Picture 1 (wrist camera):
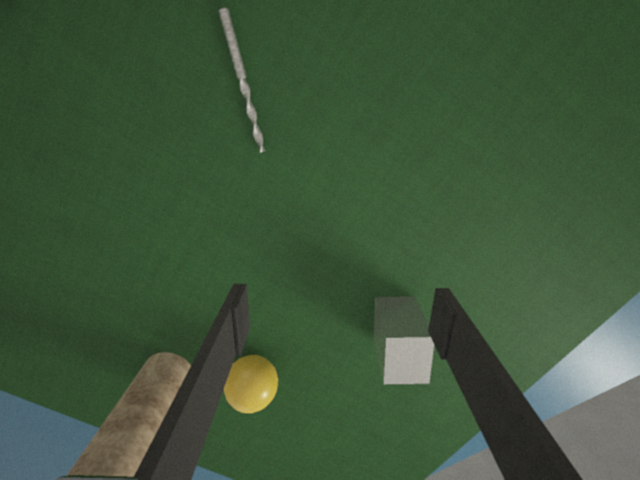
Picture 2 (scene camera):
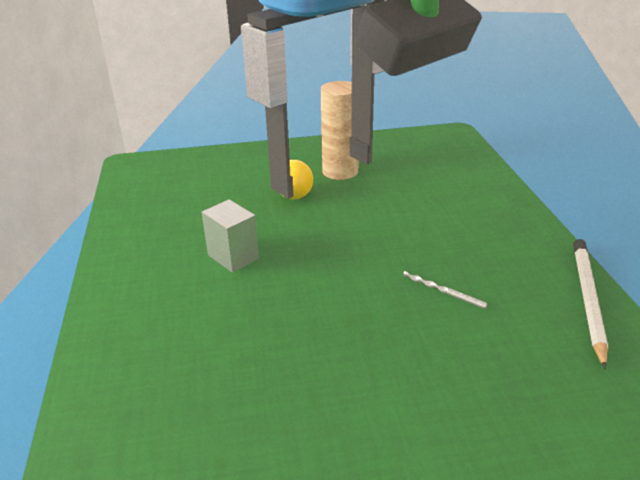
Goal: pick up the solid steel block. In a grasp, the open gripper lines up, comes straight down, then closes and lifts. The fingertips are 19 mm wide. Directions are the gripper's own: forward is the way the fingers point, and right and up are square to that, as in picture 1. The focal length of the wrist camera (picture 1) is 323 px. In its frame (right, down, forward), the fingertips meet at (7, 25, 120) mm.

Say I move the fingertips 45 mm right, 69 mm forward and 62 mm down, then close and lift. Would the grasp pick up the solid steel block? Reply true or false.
true

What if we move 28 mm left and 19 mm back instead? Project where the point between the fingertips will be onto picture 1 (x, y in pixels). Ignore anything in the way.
(254, 340)

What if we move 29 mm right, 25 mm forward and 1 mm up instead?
(403, 275)
